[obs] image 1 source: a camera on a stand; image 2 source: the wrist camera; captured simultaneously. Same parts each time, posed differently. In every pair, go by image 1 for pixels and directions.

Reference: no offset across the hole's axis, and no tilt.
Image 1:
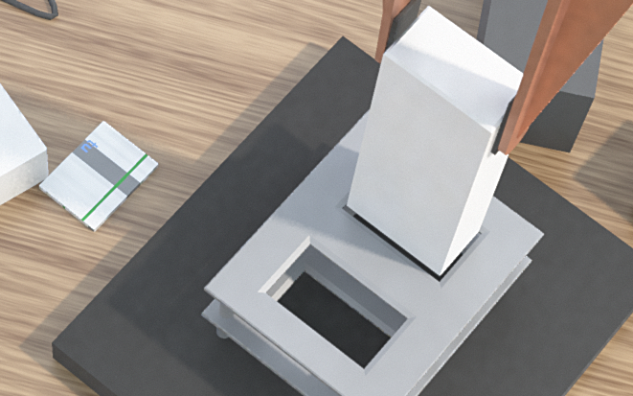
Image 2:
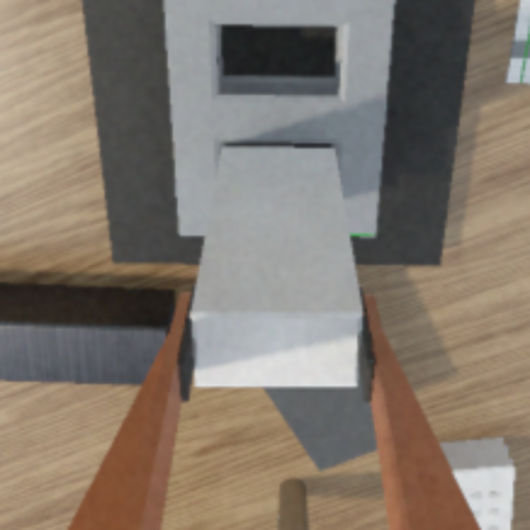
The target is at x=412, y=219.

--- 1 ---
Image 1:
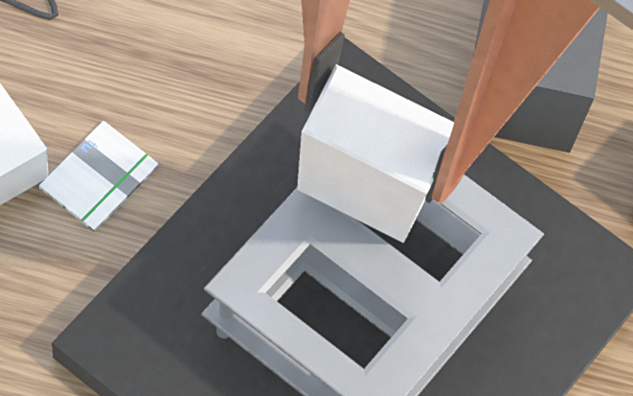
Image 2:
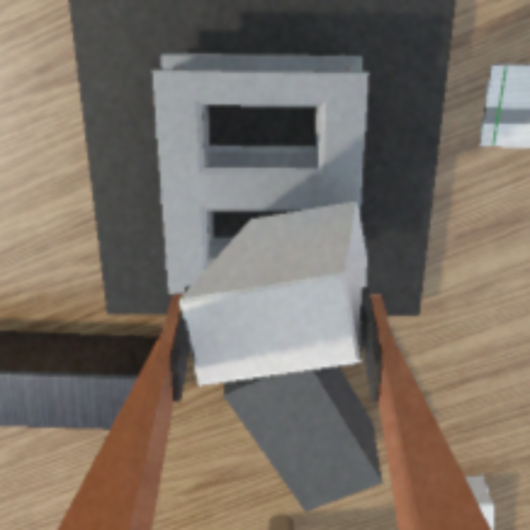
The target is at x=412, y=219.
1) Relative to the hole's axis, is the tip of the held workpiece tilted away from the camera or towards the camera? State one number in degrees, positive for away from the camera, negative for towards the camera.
18

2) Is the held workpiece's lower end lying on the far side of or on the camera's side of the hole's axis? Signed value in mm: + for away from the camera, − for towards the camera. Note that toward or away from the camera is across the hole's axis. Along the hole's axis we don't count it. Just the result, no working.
2.3
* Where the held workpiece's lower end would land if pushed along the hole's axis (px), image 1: x=362, y=198
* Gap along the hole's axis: 7.2 mm

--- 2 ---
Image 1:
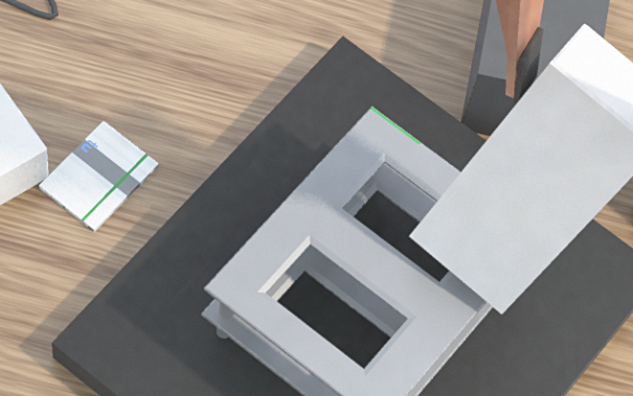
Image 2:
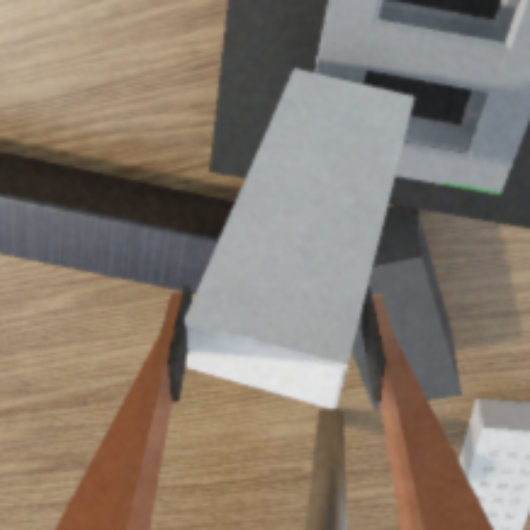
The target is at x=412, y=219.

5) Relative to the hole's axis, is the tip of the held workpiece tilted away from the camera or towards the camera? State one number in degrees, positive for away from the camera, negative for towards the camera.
-12

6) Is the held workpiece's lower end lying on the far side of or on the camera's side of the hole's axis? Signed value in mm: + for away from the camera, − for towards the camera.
-8.0
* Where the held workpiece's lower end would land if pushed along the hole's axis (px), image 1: x=467, y=264
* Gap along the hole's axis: 5.1 mm

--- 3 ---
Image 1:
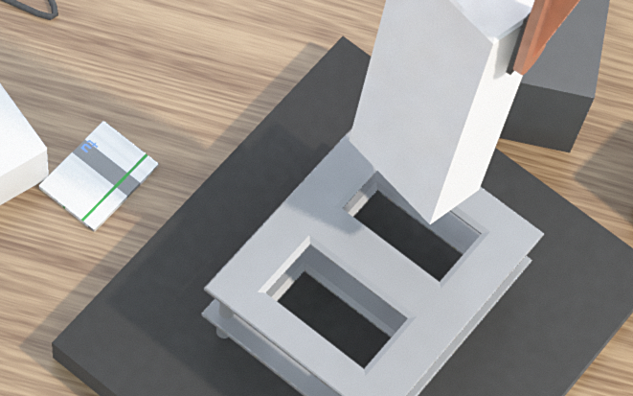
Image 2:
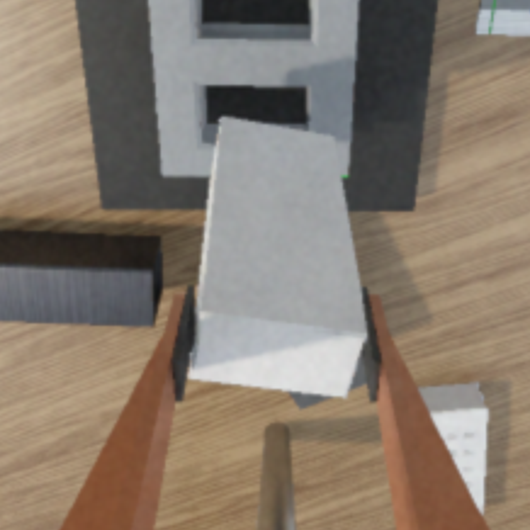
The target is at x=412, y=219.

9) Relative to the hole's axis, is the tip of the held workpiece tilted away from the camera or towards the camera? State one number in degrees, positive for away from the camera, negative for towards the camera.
-5

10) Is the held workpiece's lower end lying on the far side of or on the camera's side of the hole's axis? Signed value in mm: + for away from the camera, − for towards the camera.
5.4
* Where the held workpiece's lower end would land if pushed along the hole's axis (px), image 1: x=403, y=200
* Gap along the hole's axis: 22.4 mm

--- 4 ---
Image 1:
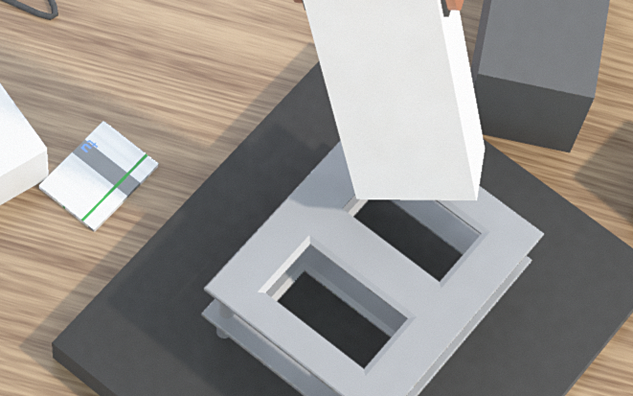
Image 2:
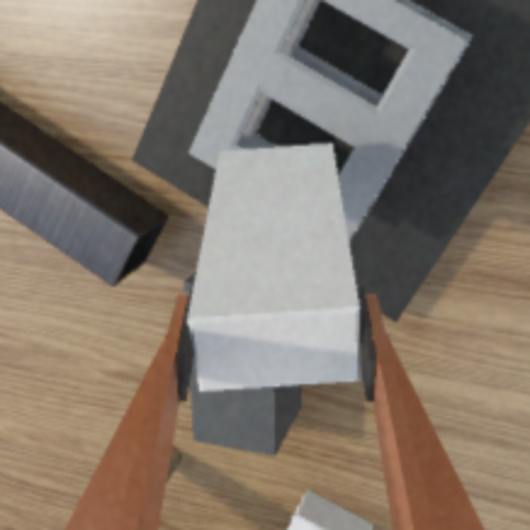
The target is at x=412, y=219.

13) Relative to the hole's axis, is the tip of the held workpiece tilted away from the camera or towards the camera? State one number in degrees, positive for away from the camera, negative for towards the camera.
-8

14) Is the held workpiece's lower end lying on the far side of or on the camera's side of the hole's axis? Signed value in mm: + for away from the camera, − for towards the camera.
5.0
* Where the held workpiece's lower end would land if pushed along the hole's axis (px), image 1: x=412, y=204
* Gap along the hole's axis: 19.2 mm
